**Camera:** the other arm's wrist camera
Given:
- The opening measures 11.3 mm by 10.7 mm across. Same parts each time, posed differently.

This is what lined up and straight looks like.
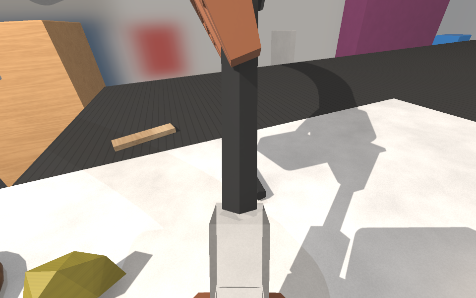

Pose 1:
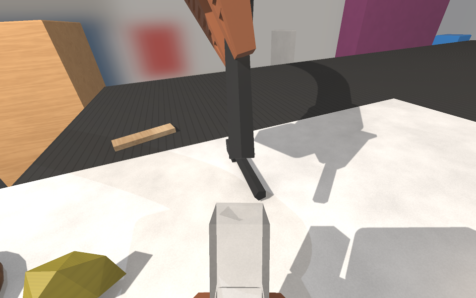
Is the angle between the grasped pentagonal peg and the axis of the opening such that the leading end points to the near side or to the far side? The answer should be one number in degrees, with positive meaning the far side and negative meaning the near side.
-8

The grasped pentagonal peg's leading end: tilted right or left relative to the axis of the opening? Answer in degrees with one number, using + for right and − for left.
3

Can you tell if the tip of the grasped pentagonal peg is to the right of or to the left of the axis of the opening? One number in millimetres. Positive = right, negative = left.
0.8

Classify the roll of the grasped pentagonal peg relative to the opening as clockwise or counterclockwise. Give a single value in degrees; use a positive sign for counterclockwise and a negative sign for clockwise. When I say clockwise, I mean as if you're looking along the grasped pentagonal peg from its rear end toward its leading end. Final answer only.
-2

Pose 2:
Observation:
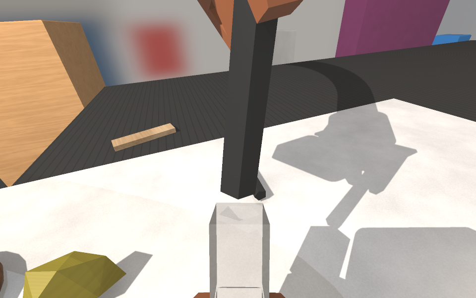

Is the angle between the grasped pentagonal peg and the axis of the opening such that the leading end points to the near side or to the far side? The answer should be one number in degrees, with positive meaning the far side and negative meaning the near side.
13

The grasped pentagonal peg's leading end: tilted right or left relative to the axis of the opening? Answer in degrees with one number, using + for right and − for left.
-5

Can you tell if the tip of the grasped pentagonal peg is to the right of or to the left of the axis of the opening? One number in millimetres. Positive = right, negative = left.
-0.5

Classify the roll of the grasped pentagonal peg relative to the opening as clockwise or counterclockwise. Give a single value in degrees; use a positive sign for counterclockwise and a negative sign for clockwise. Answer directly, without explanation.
2

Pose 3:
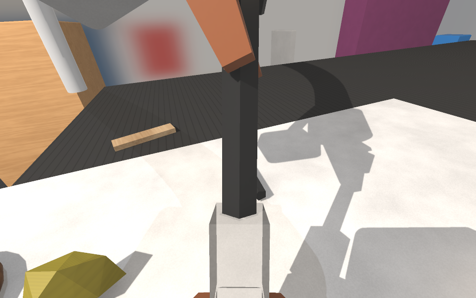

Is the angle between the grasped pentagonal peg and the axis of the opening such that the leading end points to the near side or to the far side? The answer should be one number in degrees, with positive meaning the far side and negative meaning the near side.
0

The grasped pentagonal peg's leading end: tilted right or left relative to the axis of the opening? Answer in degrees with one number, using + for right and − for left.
0

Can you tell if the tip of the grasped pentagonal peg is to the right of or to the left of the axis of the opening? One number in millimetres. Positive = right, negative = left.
-0.1

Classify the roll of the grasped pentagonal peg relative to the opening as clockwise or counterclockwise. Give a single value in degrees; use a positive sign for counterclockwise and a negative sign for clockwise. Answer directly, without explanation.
0
